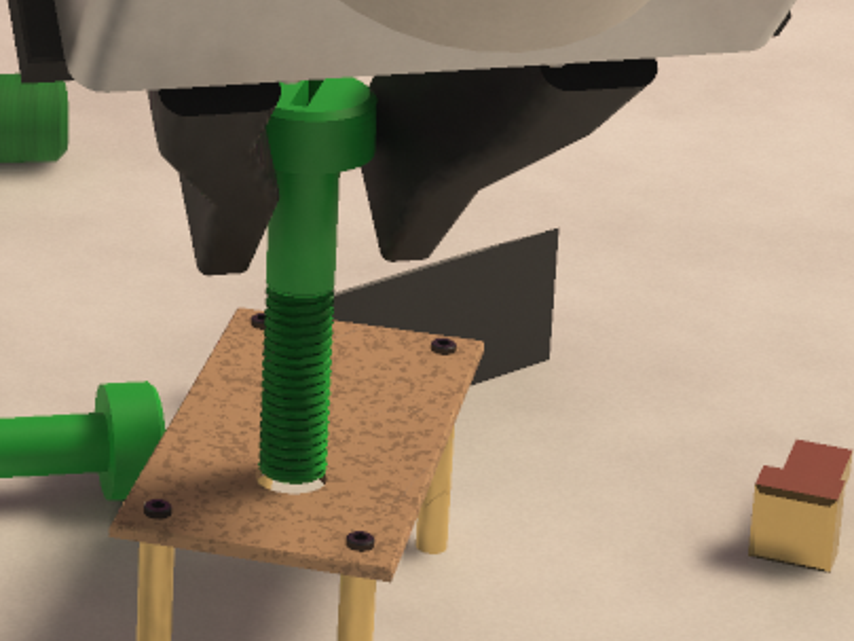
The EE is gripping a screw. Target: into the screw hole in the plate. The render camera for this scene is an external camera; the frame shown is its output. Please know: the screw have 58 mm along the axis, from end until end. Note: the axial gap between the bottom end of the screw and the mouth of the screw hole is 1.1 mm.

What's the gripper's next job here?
It's lined up and straight, so slide it straight in.
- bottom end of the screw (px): (292,469)
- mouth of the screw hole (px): (290,476)
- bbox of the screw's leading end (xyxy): [259, 454, 325, 485]
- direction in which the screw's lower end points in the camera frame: [-0.01, 0.95, 0.32]
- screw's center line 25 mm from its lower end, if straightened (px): (299,310)
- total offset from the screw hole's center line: 0.2 mm
